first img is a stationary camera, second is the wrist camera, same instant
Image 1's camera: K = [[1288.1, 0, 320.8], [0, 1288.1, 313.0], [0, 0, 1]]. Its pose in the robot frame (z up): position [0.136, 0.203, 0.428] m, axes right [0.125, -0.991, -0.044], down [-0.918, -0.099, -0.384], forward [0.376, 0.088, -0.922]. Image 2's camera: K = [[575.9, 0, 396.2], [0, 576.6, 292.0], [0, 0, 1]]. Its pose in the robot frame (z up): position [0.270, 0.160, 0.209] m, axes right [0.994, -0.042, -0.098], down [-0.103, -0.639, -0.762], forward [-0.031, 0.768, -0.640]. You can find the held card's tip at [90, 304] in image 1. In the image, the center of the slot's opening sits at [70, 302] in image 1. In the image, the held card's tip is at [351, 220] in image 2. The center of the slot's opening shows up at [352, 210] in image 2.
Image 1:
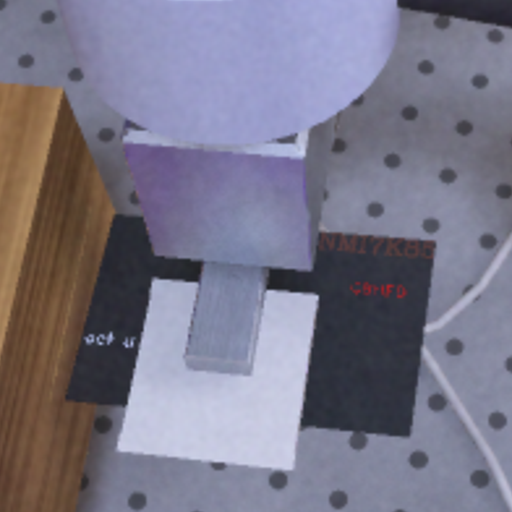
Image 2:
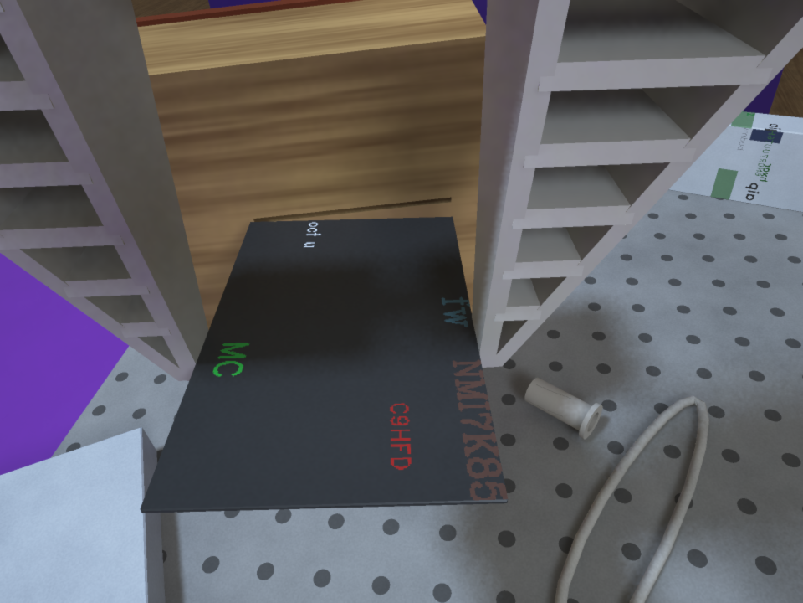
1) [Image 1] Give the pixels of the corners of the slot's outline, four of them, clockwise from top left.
[89, 209], [91, 212], [50, 400], [48, 398]

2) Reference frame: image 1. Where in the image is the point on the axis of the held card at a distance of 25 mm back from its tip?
[184, 313]

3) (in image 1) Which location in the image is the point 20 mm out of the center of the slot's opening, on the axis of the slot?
[146, 309]

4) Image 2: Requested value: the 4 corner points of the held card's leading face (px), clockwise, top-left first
[255, 221], [447, 216], [447, 219], [256, 224]

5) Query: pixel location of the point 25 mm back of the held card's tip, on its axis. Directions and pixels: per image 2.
[346, 273]

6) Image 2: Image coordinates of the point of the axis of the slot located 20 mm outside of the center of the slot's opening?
[350, 253]

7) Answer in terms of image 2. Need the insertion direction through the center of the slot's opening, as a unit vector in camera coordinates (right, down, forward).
[-0.04, -0.64, 0.77]

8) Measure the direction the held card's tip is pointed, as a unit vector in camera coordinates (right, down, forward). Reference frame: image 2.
[-0.02, -0.59, 0.81]

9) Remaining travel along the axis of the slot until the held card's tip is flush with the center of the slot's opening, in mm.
5.2 mm

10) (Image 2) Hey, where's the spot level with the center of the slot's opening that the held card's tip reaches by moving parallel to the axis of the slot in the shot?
[352, 210]

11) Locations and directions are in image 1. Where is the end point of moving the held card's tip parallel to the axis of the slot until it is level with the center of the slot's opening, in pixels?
[70, 302]

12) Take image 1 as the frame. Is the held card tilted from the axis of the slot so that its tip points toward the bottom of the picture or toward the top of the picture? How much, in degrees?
0°

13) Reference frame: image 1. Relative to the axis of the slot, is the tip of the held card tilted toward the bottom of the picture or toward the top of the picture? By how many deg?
0°

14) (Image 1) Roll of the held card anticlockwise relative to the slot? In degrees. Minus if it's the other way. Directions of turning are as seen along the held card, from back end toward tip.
-5

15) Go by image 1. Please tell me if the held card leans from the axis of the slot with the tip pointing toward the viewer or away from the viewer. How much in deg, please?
4° away
